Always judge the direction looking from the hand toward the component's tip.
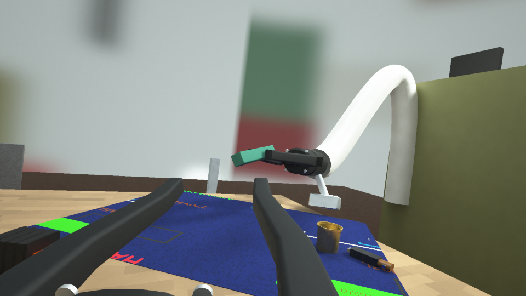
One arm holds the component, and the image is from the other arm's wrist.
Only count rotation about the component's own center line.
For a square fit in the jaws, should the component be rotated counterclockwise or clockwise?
counterclockwise
